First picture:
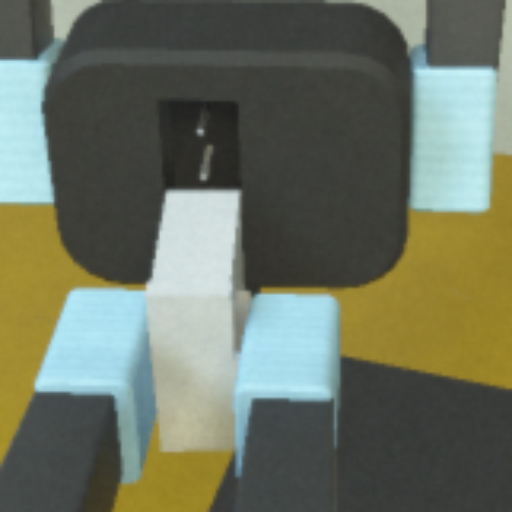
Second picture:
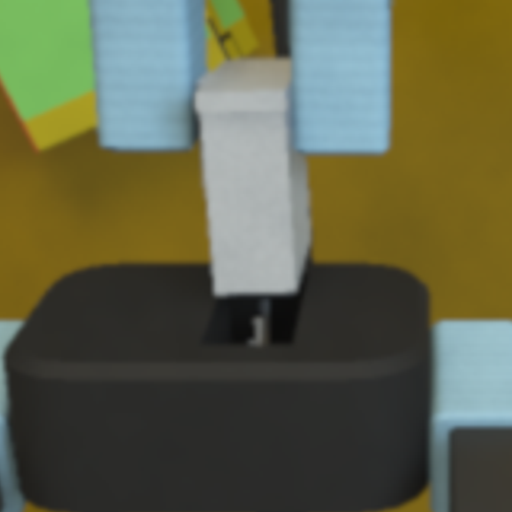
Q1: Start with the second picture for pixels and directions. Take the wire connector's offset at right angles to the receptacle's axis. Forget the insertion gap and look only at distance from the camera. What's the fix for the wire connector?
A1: Move it toward the camera.

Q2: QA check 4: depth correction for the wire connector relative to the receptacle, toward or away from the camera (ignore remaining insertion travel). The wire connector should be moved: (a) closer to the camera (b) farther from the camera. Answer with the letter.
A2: a

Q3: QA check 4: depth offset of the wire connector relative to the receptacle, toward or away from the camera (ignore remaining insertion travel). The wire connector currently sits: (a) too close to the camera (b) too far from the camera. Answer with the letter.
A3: b

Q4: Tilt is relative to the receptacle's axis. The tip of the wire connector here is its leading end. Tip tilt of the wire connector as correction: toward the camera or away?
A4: As correction, the tip should be tilted 3° away from the camera.

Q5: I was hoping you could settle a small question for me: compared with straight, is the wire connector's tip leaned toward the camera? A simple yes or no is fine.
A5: Yes

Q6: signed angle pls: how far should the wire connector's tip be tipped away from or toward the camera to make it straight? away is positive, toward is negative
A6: +3°

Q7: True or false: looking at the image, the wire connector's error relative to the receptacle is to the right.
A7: True

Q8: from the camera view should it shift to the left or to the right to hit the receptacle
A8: to the left
